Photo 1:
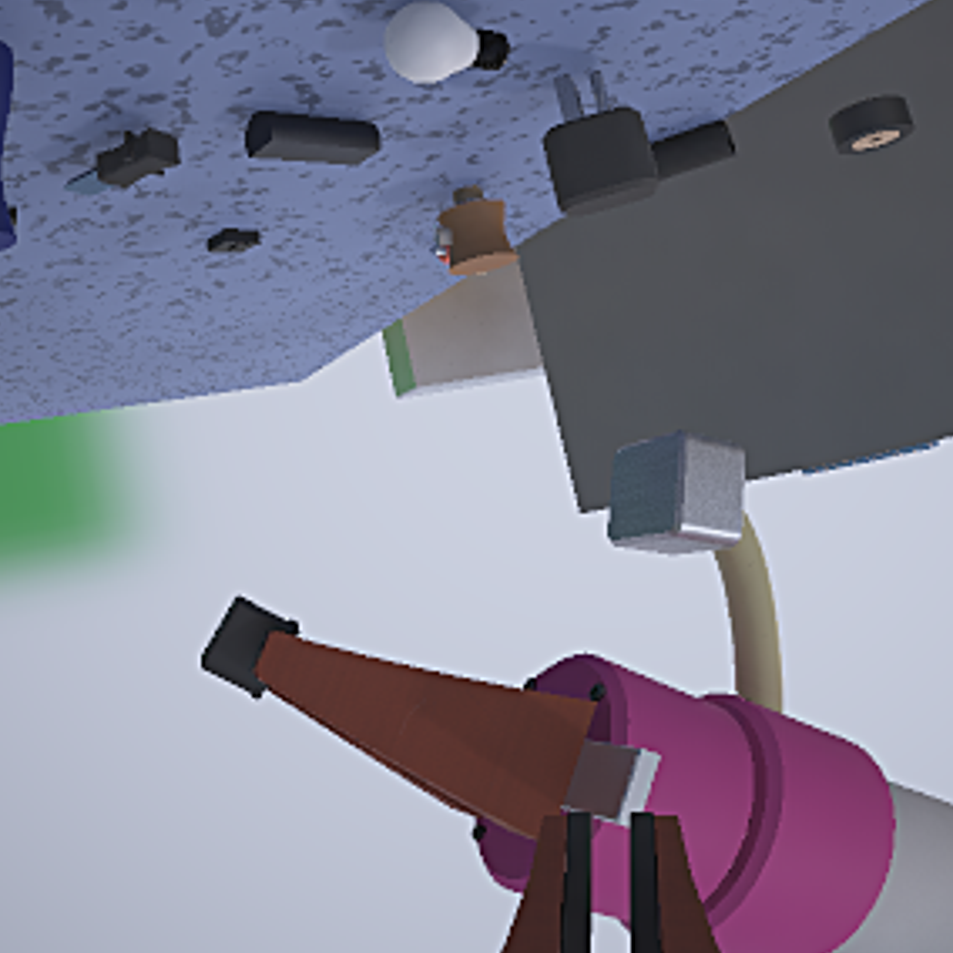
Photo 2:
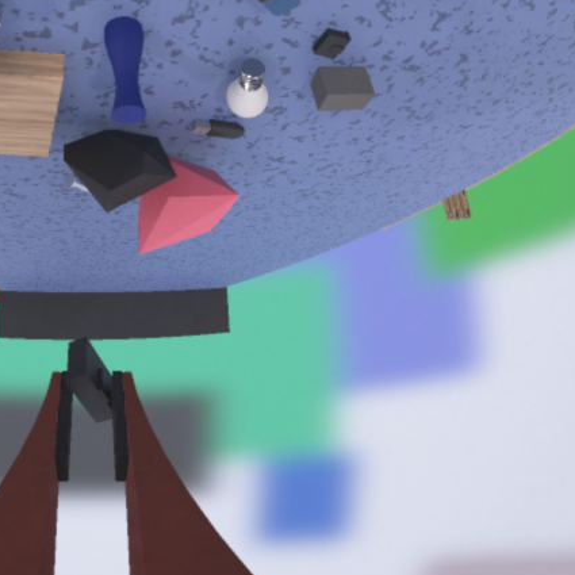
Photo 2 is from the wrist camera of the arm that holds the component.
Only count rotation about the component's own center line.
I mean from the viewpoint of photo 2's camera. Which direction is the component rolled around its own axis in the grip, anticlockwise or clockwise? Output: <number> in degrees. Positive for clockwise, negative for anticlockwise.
-24
